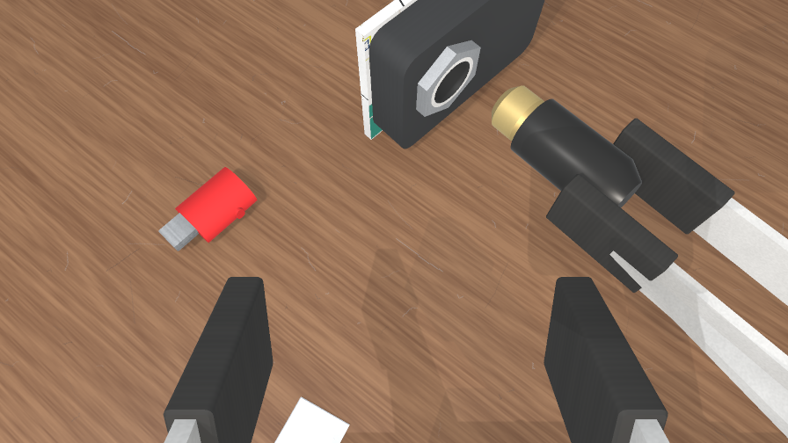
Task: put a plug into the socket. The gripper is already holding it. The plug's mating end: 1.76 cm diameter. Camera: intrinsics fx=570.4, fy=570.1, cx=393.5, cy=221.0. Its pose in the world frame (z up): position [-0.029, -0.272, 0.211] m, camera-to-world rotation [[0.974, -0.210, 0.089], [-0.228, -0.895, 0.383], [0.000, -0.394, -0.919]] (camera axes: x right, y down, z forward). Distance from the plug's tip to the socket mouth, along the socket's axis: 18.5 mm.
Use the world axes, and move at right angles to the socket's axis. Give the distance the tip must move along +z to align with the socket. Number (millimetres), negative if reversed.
0
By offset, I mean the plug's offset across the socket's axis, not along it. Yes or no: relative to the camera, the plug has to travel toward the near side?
Yes
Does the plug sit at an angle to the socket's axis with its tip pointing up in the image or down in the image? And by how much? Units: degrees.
0°
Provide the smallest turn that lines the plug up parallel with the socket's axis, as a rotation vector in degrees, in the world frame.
[3, 2, 2]
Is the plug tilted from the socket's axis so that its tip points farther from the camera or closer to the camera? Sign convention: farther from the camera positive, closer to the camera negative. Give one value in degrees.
4
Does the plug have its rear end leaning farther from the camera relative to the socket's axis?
No
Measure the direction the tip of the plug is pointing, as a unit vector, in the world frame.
[-0.48, 0.87, -0.06]
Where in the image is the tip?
(503, 102)
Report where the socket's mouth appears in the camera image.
(452, 82)
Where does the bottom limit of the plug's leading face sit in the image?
(492, 115)
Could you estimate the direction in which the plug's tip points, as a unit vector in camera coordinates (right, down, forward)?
[-0.67, -0.66, 0.35]
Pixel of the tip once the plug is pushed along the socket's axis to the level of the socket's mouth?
(466, 71)
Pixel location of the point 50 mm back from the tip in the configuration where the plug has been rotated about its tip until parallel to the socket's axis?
(615, 192)
